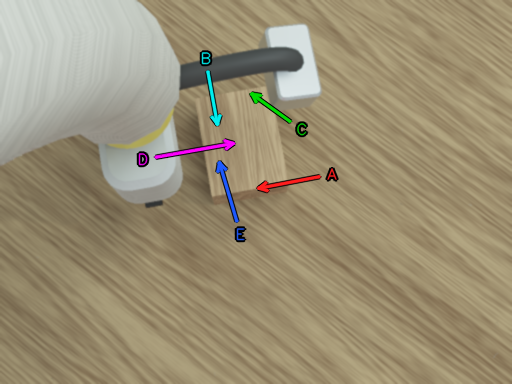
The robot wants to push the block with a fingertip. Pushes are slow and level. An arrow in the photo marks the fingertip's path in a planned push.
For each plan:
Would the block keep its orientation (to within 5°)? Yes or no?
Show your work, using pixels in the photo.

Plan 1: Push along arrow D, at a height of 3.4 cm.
Center of mass: (241, 146)
Path: (156, 157) to (233, 143)
The line of the push goes through the center of mass.
That leaves almost no lever to turn it.
Answer: Yes
